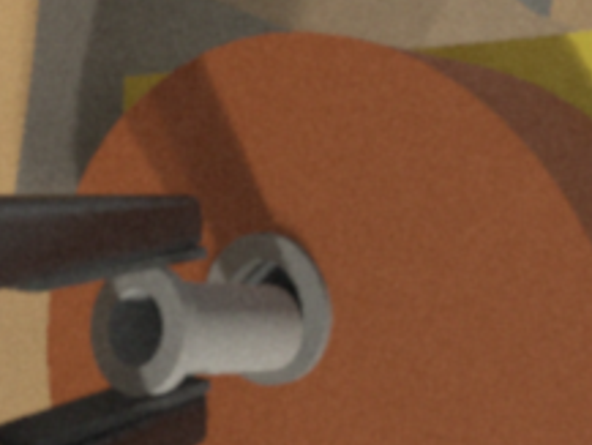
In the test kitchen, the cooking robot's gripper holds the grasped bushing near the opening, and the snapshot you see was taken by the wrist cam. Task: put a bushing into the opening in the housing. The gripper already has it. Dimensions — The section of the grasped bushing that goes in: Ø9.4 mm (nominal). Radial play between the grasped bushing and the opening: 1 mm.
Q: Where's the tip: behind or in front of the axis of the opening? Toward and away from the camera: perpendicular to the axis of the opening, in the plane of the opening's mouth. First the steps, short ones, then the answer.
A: Tip at [268, 327], opening at [262, 308]
Gap along the axis ≈ 2.1 mm
Pushed straight in, it lands at [278, 325]
Its miss has a component of 13.0 px toward the viewer
Scale that way ≈ 6.86 px/mm
Offset = 13.0 / 6.86 = 1.9 mm
=> in front

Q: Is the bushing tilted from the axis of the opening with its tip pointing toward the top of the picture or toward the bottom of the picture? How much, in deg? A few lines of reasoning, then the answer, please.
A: Tip at [268, 327]
20 mm back along its center line: [150, 327]
If it were straight, that would be at [149, 350]
The difference has a component of 22.0 px toward the top of the picture
At about 10.42 px/mm, that's 22.0 / 10.42 = 2.1 mm
Its back end leans asin(2.1 / 20) = 6° that way, so its tip points toward the bottom of the picture
=> down, 6°

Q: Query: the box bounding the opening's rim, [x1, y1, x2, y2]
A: [224, 259, 302, 357]

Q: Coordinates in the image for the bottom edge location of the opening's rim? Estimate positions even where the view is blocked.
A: [271, 357]

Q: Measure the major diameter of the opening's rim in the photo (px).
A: 99 px

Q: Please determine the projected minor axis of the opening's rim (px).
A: 77 px

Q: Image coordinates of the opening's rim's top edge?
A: [253, 260]

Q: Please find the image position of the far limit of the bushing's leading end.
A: [236, 332]

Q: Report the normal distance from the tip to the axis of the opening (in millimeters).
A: 3.0 mm
